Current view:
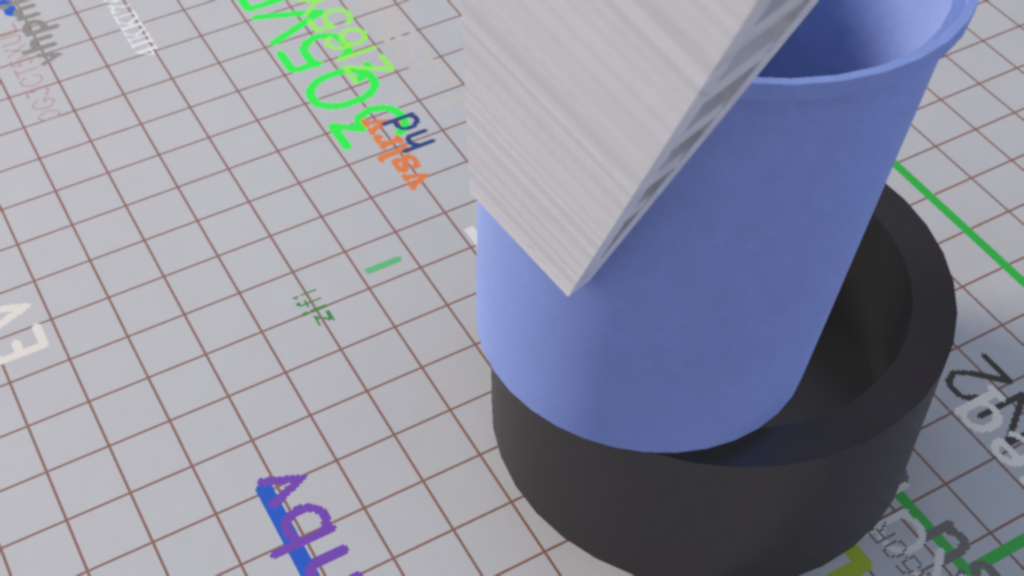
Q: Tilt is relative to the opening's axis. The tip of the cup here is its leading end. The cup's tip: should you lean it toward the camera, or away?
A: away

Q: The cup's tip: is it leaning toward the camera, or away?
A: toward

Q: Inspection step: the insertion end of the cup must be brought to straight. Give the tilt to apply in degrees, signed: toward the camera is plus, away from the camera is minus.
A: -4°

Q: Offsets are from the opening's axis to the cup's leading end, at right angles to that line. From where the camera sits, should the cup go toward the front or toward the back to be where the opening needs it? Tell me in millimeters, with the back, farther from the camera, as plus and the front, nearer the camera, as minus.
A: +13.0 mm

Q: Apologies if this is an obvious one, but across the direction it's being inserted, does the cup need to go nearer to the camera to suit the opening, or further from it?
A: further

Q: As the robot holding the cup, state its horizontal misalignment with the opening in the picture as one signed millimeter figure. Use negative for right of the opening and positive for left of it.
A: +10.5 mm

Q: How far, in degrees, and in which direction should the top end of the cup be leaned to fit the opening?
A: 4° to the left

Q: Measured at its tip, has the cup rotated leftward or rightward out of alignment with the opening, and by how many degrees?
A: Leftward, 4°

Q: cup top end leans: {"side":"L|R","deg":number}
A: {"side":"R","deg":4}
